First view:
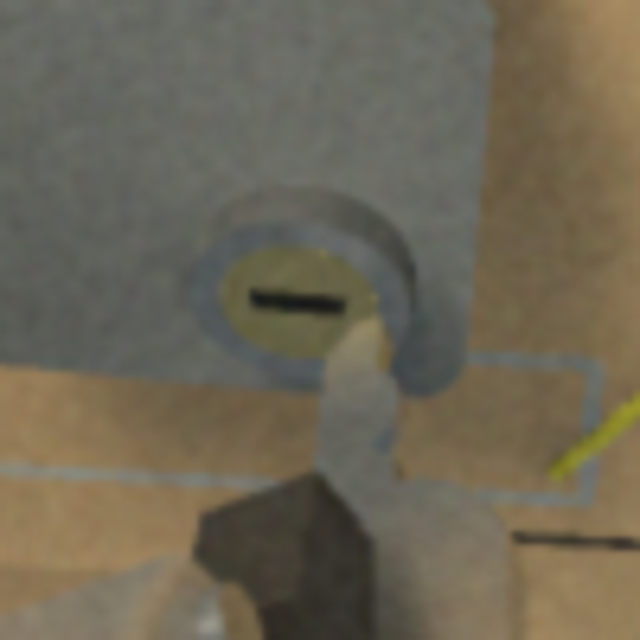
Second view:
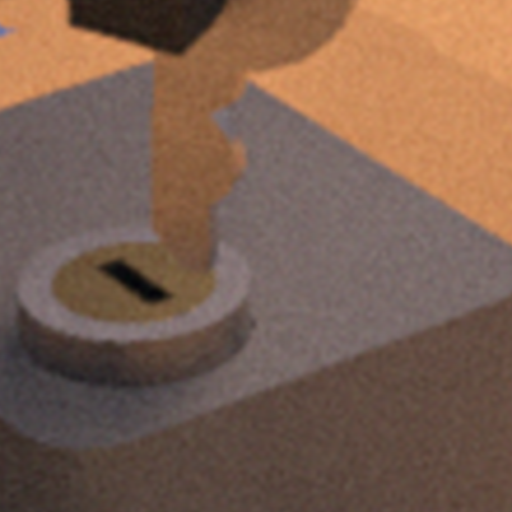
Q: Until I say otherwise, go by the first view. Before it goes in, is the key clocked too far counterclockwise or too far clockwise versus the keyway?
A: counterclockwise
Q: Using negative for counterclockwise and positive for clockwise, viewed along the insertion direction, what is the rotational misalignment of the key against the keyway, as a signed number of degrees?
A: -31°
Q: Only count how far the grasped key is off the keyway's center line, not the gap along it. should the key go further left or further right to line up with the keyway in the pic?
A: further left
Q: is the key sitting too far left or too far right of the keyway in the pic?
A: too far right
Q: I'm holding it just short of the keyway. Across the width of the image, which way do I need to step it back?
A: To the left.
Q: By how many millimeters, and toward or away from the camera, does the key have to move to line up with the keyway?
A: 2.6 mm away from the camera.
